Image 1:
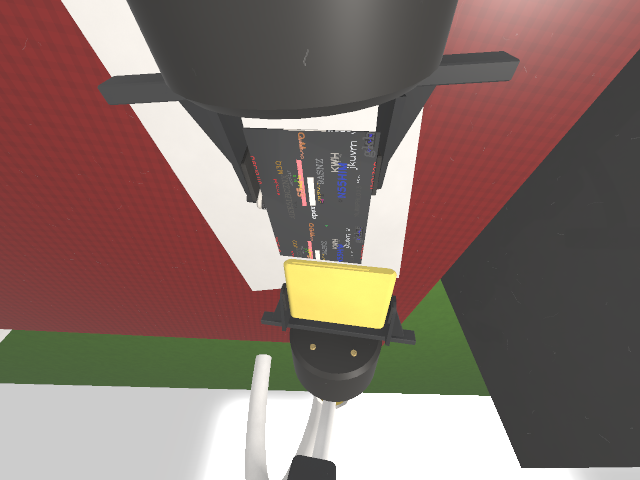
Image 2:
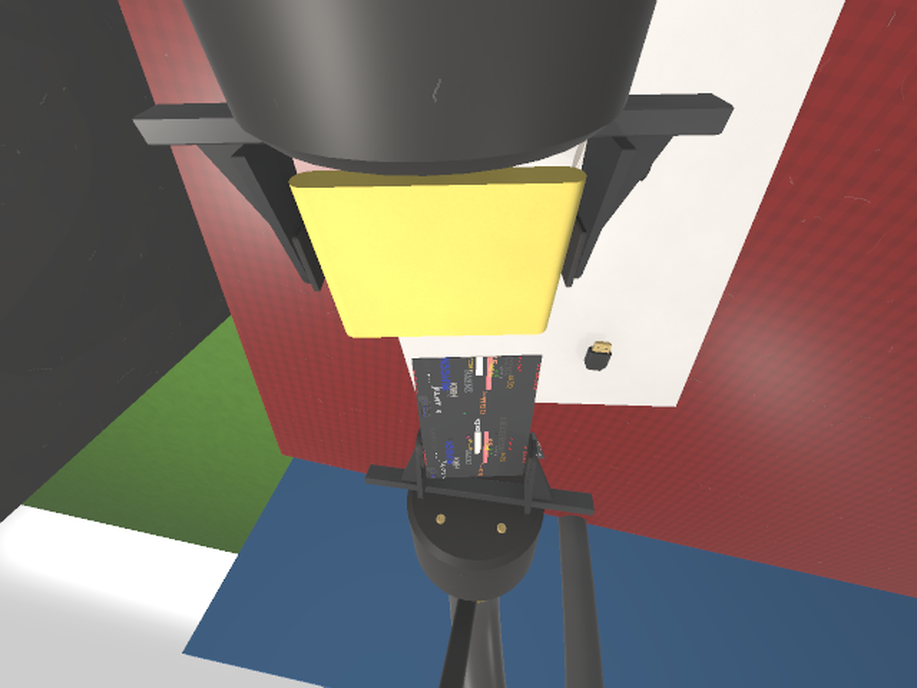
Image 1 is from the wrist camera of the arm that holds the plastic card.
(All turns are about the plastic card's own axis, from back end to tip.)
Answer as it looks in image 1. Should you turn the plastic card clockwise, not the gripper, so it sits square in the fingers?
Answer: No
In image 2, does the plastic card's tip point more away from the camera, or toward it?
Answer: Toward
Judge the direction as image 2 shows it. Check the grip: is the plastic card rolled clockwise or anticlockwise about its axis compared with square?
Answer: Anticlockwise
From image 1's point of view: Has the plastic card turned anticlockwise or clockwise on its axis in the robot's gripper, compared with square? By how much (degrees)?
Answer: Clockwise, 10°
